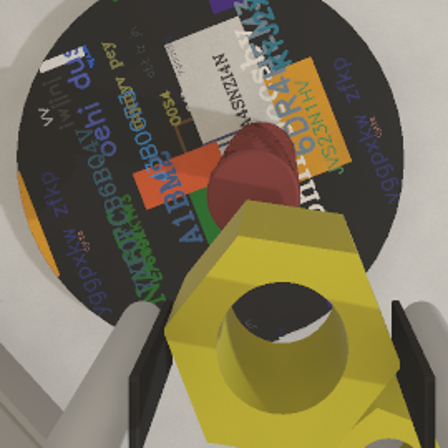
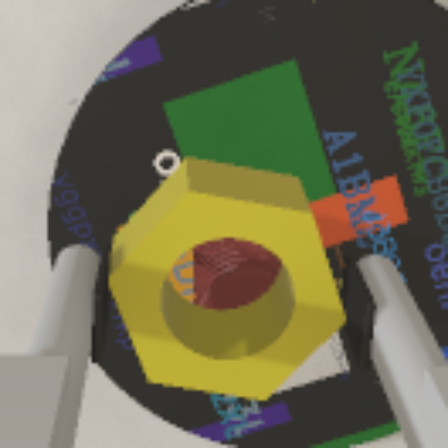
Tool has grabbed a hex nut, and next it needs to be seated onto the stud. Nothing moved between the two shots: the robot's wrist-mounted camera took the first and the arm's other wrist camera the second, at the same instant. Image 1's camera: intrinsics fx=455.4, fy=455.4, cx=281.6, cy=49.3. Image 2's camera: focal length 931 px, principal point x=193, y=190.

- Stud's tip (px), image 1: x=252, y=197
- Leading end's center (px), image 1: x=282, y=289
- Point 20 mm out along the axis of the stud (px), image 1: x=245, y=228
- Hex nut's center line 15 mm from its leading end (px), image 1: x=282, y=330
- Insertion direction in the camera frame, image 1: [0.00, 0.00, 1.00]
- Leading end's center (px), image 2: x=222, y=255
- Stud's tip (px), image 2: x=249, y=320
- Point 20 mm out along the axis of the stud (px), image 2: x=257, y=367
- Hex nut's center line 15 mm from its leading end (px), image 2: x=226, y=287
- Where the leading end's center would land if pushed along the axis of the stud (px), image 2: x=220, y=240
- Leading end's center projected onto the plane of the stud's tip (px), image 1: x=282, y=272
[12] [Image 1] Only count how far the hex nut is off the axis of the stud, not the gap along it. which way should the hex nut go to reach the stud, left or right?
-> left
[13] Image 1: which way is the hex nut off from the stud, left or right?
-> right
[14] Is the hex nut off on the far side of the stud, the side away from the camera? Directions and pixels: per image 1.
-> Yes
